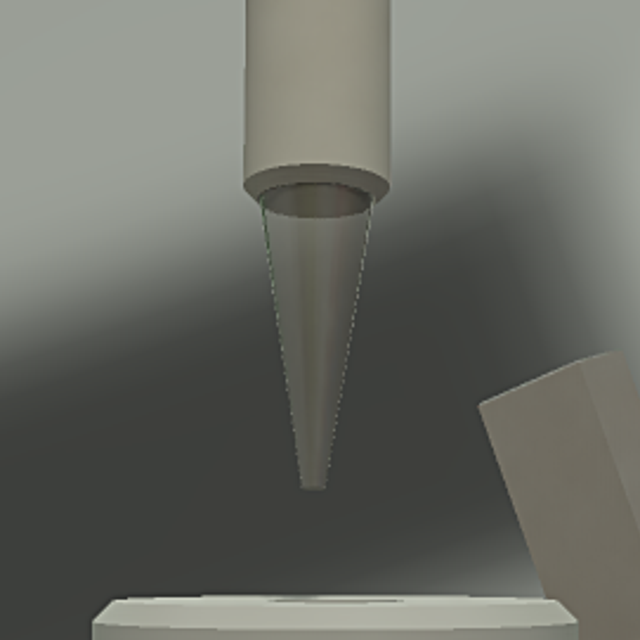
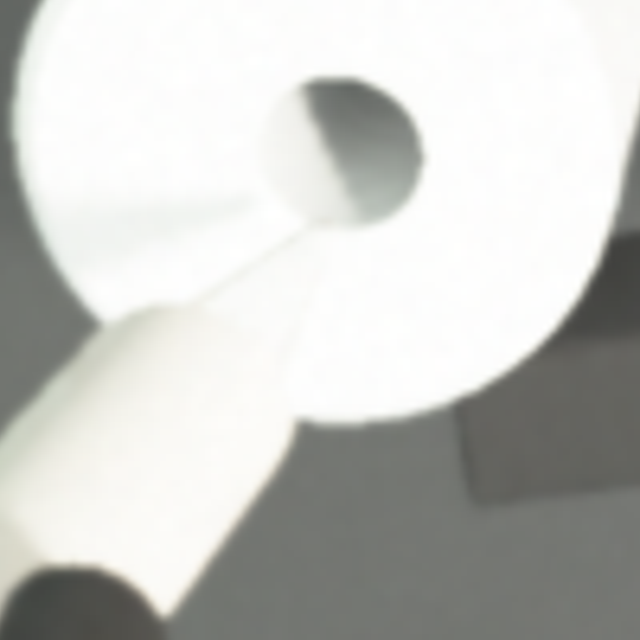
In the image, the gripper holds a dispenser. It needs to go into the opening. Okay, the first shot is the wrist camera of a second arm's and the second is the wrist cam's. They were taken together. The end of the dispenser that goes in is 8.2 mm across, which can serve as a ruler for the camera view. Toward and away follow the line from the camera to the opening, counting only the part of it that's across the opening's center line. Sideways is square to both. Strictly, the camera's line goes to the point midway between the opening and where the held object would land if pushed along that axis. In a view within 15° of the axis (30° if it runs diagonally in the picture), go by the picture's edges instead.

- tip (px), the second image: (324, 230)
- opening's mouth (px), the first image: (335, 601)
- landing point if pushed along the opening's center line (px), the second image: (349, 179)
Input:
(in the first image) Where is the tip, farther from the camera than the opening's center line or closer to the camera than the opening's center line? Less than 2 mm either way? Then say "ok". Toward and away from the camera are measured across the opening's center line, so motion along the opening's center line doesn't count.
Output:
ok
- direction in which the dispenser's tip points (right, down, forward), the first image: [-0.01, 0.99, -0.12]
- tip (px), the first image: (313, 488)
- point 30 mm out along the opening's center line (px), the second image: (232, 372)
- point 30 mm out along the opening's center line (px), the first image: (335, 175)
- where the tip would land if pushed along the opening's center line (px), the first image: (313, 601)
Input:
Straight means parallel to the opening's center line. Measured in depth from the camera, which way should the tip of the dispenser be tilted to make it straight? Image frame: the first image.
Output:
Away from the camera
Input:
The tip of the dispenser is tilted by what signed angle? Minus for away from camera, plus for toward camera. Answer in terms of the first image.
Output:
+7.3°
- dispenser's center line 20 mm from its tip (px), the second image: (199, 383)
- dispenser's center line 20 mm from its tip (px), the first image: (316, 213)
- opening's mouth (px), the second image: (342, 153)
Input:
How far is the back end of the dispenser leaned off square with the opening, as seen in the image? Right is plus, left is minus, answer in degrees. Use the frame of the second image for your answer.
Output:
-6.4°
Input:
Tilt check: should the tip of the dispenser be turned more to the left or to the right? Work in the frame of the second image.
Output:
left
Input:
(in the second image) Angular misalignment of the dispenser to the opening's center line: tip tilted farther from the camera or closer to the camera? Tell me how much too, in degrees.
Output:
3.6 degrees closer
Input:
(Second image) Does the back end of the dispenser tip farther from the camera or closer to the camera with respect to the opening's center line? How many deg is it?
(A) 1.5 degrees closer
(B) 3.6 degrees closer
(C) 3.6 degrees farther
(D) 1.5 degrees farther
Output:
C
